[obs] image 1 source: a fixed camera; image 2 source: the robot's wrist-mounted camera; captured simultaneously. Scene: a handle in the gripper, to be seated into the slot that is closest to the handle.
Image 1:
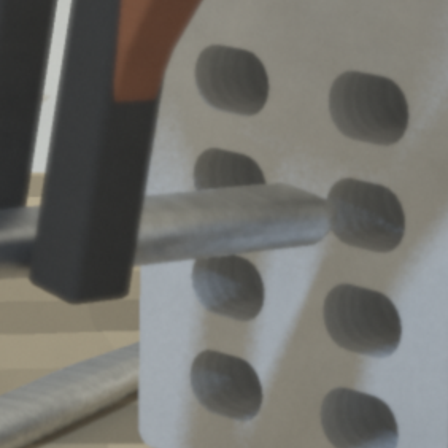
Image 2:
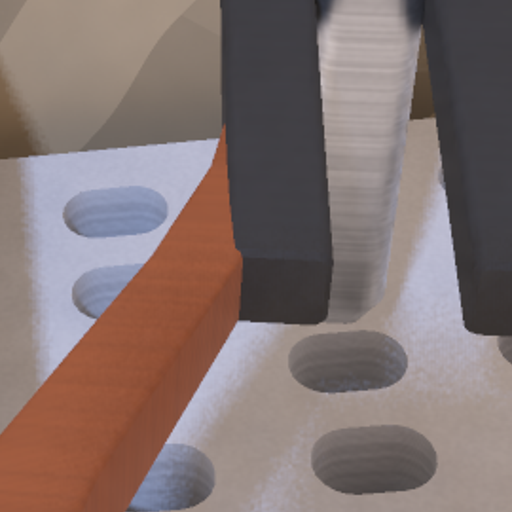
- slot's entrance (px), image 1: [365, 215]
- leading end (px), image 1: [318, 211]
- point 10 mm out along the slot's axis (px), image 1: [311, 228]
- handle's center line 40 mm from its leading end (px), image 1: [65, 238]
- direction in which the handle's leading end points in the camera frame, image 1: [0.67, -0.08, 0.73]
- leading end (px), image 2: [331, 309]
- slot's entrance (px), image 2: [347, 361]
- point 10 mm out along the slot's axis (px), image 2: [348, 298]
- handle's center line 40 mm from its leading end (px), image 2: [362, 35]
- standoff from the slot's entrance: 11.5 mm
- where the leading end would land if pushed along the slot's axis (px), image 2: [330, 382]
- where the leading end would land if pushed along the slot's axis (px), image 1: [380, 196]

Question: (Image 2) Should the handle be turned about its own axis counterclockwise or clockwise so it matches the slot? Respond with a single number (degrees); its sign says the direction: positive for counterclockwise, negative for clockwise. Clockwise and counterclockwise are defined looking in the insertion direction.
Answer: 8

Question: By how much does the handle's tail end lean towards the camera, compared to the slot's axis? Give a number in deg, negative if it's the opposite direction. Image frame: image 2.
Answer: 4

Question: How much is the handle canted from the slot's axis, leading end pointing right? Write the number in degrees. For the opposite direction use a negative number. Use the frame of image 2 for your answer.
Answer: -4

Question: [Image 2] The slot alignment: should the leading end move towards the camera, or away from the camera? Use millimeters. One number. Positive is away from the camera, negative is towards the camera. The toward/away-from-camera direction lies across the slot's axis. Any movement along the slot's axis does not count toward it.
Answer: 3.2
